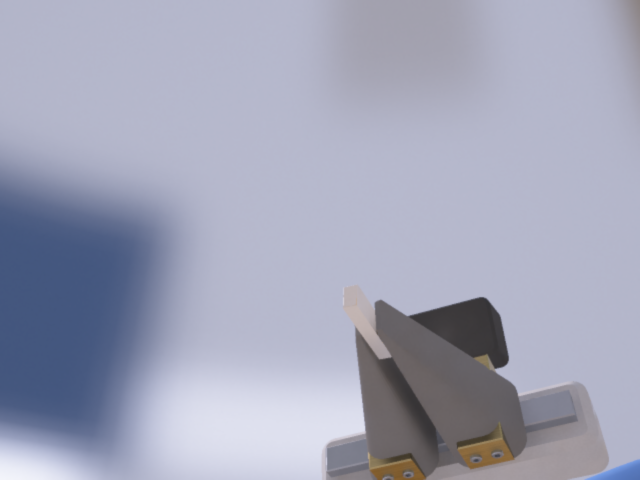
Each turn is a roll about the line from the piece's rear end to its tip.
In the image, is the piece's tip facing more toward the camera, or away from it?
toward
